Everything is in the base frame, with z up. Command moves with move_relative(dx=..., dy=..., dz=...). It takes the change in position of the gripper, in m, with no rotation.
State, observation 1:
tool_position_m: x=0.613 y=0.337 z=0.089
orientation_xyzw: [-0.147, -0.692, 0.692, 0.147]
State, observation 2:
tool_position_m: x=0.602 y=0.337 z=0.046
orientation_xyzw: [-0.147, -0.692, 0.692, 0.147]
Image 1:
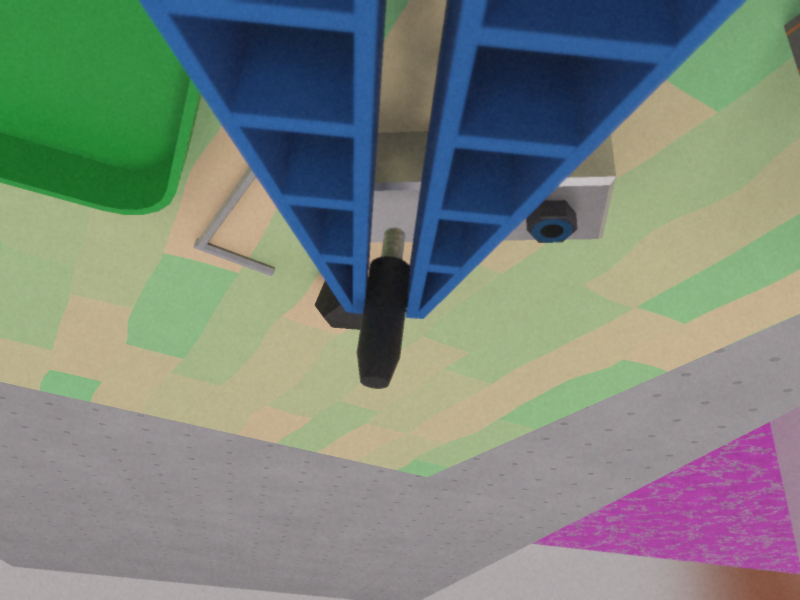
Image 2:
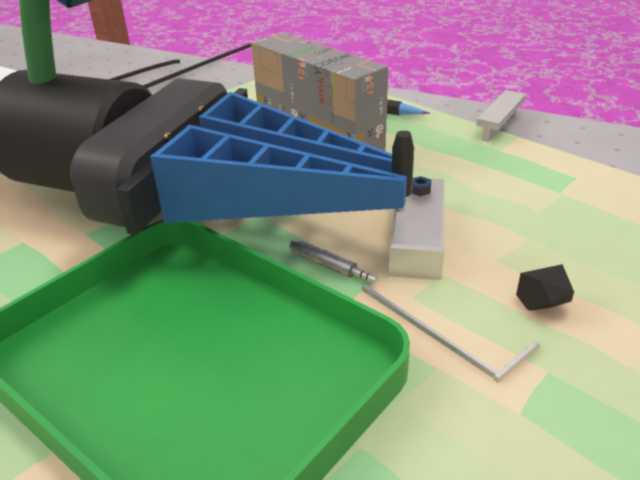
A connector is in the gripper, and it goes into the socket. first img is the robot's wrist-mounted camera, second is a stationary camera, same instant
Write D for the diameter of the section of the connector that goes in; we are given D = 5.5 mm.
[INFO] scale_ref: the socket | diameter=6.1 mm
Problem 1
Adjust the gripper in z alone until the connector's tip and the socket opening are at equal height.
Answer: move_relative(dx=0.000, dy=0.000, dz=-0.006)
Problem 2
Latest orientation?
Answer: [-0.147, -0.692, 0.692, 0.147]
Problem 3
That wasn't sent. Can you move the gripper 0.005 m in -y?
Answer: move_relative(dx=0.000, dy=-0.005, dz=0.000)
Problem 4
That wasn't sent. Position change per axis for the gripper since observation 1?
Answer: x=-0.011 y=0.000 z=-0.043
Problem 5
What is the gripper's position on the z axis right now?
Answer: 0.046 m
